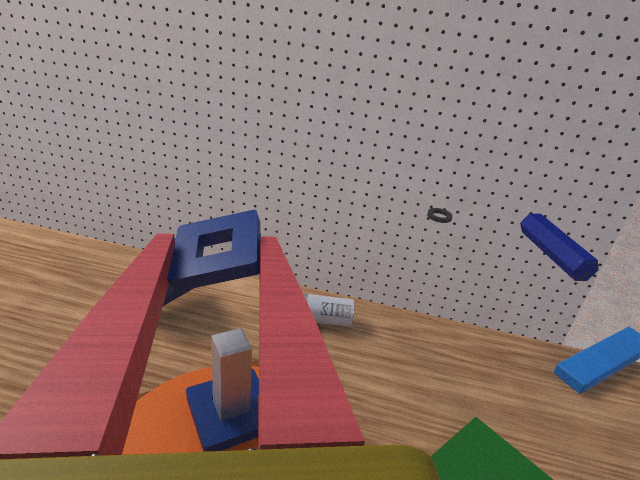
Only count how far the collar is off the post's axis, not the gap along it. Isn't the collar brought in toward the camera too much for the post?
No

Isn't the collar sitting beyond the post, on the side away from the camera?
Yes

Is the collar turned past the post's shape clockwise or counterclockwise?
clockwise

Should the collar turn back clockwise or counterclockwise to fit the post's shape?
counterclockwise

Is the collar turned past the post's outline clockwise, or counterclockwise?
clockwise

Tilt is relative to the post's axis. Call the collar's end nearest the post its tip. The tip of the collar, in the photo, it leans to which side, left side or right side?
right

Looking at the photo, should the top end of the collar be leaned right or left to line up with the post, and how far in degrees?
Right, 17°

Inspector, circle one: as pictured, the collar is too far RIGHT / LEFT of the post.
Left

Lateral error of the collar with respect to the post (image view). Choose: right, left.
Left

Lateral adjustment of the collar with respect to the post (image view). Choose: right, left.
Right

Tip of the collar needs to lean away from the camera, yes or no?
No
